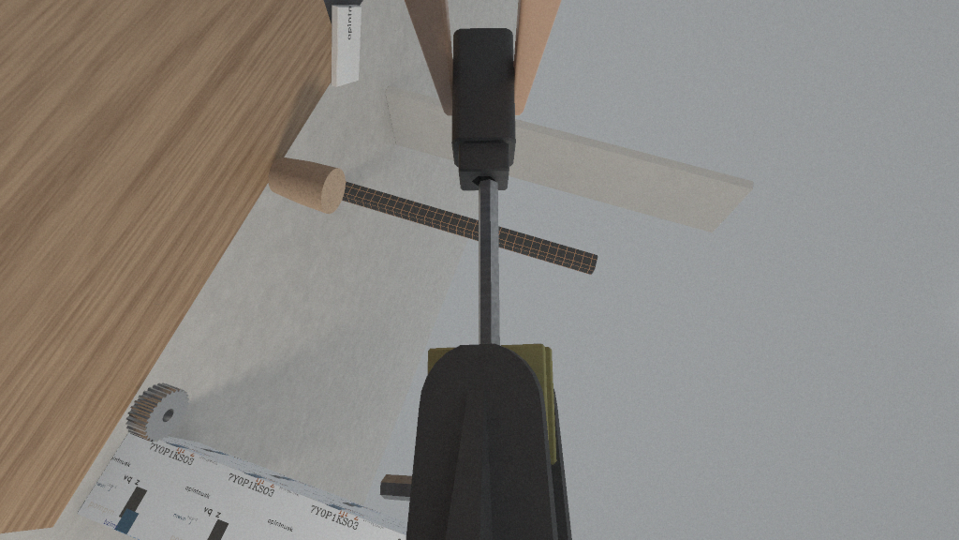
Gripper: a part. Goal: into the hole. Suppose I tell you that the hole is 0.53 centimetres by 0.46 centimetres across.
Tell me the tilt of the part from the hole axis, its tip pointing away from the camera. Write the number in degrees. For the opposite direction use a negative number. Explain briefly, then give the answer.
If it were straight, the part would be seen about 64° from end-on
It's seen about 64° from end-on
Its rear end leans 64 - 64 = 0°
So: 0
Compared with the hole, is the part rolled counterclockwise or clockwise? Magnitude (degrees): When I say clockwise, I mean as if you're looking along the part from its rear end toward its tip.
Counterclockwise, 19°
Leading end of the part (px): (488,183)
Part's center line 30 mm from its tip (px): (488,322)
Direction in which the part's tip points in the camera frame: [0.00, -0.96, 0.27]
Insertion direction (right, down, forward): [0.00, -0.96, 0.27]
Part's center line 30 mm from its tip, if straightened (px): (489,322)
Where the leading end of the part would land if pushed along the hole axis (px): (488,179)
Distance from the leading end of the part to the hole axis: 1.1 mm
